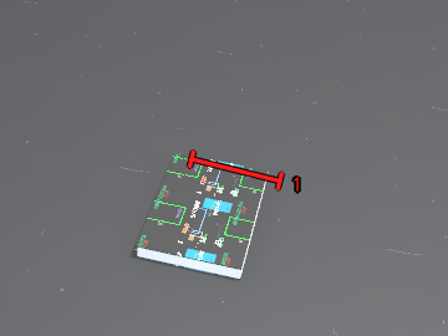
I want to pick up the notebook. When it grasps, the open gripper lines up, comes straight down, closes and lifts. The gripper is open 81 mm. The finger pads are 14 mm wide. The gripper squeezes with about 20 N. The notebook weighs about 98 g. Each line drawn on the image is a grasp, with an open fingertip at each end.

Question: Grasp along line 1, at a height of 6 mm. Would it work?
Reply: No
